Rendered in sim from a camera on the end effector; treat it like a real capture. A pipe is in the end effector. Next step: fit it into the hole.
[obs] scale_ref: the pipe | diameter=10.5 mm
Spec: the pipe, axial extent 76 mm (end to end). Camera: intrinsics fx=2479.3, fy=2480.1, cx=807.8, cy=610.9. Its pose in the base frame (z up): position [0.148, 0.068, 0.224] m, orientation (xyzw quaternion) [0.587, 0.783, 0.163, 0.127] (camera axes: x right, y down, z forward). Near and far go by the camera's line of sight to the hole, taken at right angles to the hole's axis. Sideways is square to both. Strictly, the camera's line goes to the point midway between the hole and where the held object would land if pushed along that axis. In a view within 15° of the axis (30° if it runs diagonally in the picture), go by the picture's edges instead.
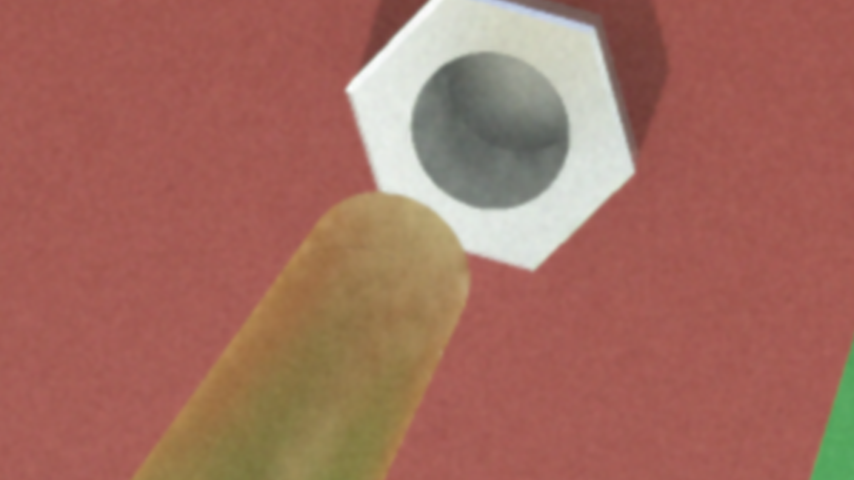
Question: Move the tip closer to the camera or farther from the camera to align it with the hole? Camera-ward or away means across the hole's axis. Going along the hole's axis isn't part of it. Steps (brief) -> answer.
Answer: Tip at [386, 273], hole at [490, 132]
Gap along the axis ≈ 25.4 mm
Pushed straight in, it lands at [443, 175]
Its miss has a component of 60.8 px farther from the camera
Scale that way ≈ 13.4 px/mm
Offset = 60.8 / 13.4 = 4.5 mm
=> closer

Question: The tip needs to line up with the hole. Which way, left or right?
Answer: right

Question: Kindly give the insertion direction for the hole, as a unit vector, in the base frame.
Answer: [0.00, 0.00, -1.00]

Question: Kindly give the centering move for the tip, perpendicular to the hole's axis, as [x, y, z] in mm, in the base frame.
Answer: [-4.0, 2.5, 0.0]

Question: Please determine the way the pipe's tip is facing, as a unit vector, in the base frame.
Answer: [0.00, 0.00, -1.00]

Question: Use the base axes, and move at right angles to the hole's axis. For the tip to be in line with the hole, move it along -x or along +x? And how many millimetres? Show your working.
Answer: Move right ≈ 1.3 mm, along [0.27, 0.96, 0.00]
Move farther from the camera ≈ -4.5 mm, along [0.96, -0.27, 0.00]
x: 1.3 × 0.27 + -4.5 × 0.96 = -4.0 mm
=> 4.0 mm -x

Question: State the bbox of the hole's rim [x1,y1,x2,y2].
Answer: [410, 52, 569, 210]

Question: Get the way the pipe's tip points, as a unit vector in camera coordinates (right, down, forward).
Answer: [0.01, -0.40, 0.91]

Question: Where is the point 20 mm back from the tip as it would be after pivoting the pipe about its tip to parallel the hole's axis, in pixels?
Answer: [327, 374]

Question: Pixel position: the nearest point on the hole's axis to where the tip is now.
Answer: [439, 224]

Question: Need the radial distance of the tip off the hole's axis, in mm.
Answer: 4.7
